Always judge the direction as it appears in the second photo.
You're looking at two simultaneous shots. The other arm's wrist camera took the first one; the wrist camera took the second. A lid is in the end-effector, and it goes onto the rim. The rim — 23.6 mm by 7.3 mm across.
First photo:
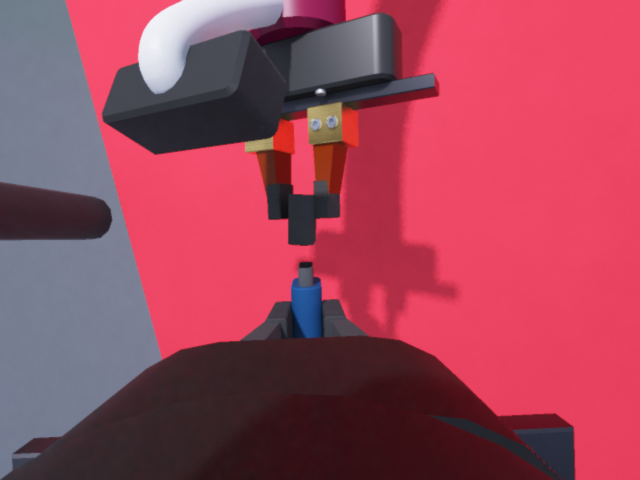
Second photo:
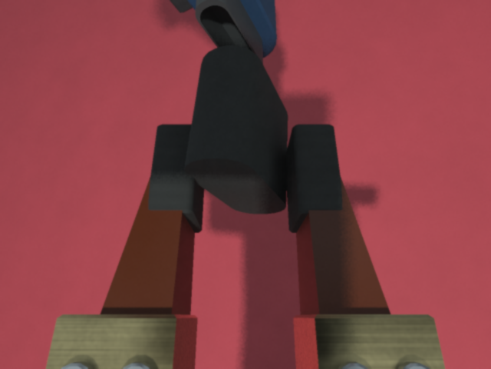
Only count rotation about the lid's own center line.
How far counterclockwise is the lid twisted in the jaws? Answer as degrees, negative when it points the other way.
23.9
